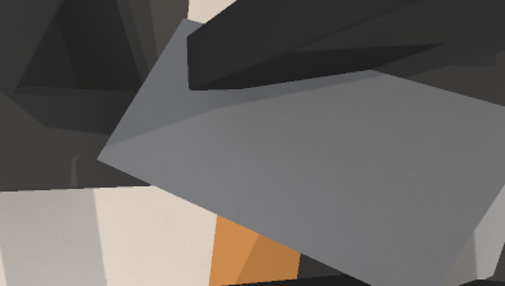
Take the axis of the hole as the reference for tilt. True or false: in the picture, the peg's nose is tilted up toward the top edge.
True
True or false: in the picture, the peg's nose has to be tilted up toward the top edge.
False
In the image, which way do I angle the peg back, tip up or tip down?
Tip down
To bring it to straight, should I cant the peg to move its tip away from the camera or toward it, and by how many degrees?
Tip away from the camera, 8°
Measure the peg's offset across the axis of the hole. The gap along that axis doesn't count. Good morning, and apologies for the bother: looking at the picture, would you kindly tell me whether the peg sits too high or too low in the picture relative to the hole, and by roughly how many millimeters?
Too low, by 8 mm
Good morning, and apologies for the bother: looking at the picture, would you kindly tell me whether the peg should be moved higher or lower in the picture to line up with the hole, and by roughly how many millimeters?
Higher, by 8 mm
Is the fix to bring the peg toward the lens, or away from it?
Toward the lens, 7 mm.
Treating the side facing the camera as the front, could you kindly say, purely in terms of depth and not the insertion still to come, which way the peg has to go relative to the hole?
Toward the front
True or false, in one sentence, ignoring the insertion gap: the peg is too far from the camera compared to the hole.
True, it is too far from the camera.
